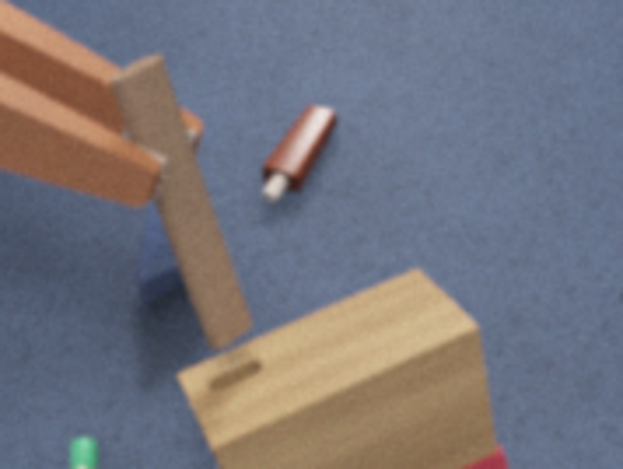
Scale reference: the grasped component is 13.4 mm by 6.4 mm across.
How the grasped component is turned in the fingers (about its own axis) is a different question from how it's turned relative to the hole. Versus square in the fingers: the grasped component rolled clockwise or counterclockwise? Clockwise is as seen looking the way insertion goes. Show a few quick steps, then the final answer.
Across its leading end, its midline runs from (212, 348) to (249, 319)
Square in the fingers, that would run from (220, 350) to (241, 318)
So it's rolled about 24° clockwise
Answer: Clockwise
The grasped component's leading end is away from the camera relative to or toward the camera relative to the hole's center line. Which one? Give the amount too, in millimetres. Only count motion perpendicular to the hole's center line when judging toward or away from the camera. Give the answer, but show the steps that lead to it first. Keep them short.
Leading end at (230, 333), hole at (235, 374)
Gap along the axis ≈ 6.9 mm
Pushed straight in, it lands at (238, 354)
Its miss has a component of 17.2 px away from the camera
Scale that way ≈ 2.27 px/mm
Offset = 17.2 / 2.27 = 7.6 mm
Answer: Away, 7.6 mm
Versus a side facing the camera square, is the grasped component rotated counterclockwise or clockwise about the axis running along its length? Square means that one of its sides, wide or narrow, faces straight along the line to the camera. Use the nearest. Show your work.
Across its leading end, its midline runs from (212, 348) to (249, 319)
Square to the camera, that would run from (206, 342) to (254, 324)
So it's rolled about 29° counterclockwise
Answer: Counterclockwise
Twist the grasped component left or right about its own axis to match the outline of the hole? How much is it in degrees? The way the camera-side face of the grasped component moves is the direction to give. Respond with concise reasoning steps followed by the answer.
Across its leading end, its midline runs from (212, 348) to (249, 319)
Matched to the hole, that would run from (207, 344) to (254, 323)
So it's rolled about 23° right
Answer: Left, 23°
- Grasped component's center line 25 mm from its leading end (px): (201, 252)
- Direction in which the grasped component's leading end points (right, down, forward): [0.19, 0.72, 0.66]
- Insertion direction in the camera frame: [0.20, 0.72, 0.67]
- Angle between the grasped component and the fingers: 60°
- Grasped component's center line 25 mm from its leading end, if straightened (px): (201, 253)
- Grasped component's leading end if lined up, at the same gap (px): (227, 353)
